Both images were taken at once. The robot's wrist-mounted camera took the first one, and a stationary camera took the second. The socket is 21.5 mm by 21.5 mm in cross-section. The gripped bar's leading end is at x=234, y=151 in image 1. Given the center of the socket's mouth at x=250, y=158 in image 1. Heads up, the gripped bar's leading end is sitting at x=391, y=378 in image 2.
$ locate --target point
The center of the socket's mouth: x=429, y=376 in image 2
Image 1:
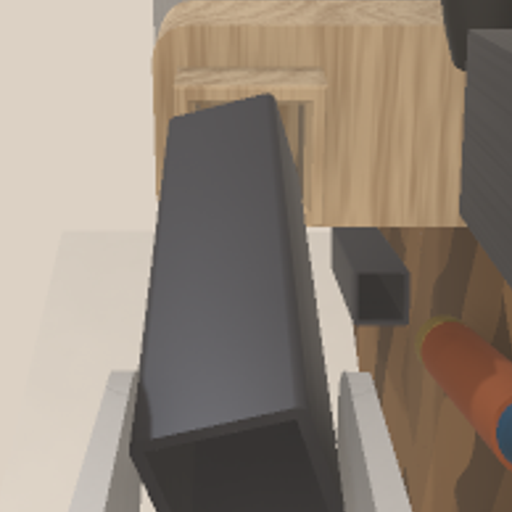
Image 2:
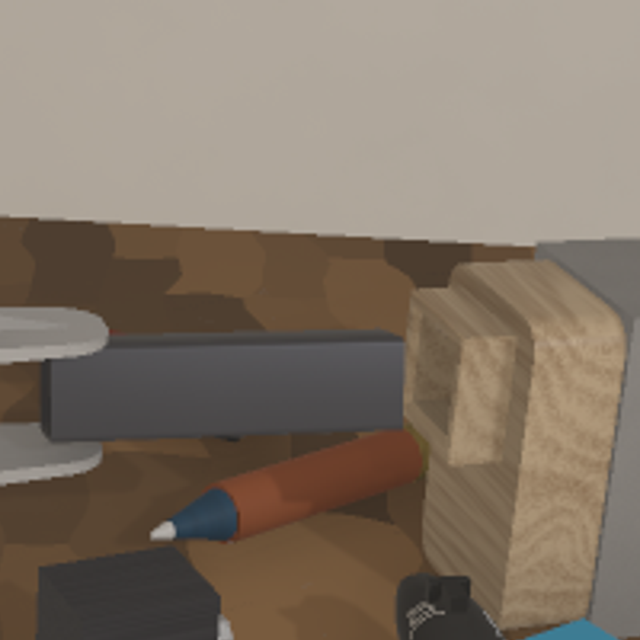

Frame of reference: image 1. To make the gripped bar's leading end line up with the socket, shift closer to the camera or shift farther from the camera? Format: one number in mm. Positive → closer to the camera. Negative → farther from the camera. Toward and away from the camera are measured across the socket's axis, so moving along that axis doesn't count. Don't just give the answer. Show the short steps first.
Image 1: tip at x=234, y=151, socket at x=250, y=158
Image 2: tip at x=391, y=378, socket at x=429, y=376
Let g be the gap along the axis, d the offset away from image 1's camera, and s the offset to the right in image 1
s ≈ -3.0 mm
In image 1 it looks -1.3 mm out along the axis: 0.4 g + 0.92 d + 0.02 s = -1.3
In image 2 it looks 8.3 mm out along the axis: 0.92 g + 0.36 d + 0.16 s = 8.3
Solving: g = 12.1 mm, d = -6.6 mm
Answer: -6.6

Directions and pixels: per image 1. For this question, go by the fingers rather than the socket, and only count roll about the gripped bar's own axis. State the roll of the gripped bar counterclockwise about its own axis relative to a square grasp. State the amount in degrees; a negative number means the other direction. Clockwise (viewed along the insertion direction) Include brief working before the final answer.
Across its tip, its midline runs from x=182, y=164 to x=287, y=138
Square in the fingers, that would run from x=180, y=152 to x=289, y=151
So it's rolled about 16° counterclockwise
Answer: 16

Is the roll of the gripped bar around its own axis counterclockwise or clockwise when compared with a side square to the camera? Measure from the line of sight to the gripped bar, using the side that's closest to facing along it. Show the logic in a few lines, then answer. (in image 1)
Across its tip, its midline runs from x=182, y=164 to x=287, y=138
Square to the camera, that would run from x=180, y=152 to x=289, y=150
So it's rolled about 15° counterclockwise
Answer: Counterclockwise

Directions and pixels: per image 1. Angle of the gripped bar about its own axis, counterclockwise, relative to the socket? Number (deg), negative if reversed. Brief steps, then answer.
Across its tip, its midline runs from x=182, y=164 to x=287, y=138
Matched to the socket, that would run from x=180, y=152 to x=289, y=151
So it's rolled about 16° counterclockwise
Answer: 16

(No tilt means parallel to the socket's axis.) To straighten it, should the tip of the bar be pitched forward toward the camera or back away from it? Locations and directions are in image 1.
The tip should be pitched back away from the camera.

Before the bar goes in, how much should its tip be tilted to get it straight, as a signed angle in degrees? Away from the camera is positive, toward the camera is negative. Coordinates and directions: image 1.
+7°
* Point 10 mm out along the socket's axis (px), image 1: x=250, y=179
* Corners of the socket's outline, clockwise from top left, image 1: x=195, y=107, x=305, y=107, x=303, y=207, x=197, y=206
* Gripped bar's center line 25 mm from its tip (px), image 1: x=236, y=230
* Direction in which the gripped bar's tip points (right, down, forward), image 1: [0.00, -0.43, 0.90]
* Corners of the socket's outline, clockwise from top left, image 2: x=415, y=313, x=453, y=349, x=443, y=440, x=406, y=401
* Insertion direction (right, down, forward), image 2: [0.91, -0.06, 0.40]
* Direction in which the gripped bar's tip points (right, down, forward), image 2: [0.96, -0.03, 0.29]
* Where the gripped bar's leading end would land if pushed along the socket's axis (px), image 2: x=442, y=375
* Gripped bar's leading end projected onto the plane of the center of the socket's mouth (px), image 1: x=235, y=127

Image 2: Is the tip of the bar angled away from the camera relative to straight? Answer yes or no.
no

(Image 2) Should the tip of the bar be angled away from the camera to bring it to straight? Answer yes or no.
yes
